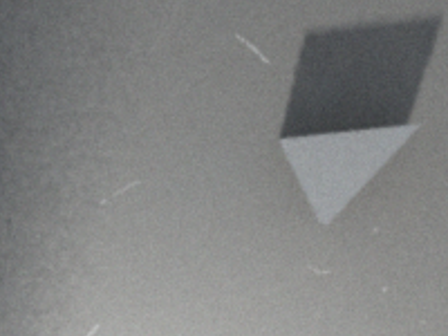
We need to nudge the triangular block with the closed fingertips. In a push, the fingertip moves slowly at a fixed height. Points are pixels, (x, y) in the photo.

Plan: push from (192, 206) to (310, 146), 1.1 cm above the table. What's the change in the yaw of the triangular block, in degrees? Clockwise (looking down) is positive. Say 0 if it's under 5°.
26

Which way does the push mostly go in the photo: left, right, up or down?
right
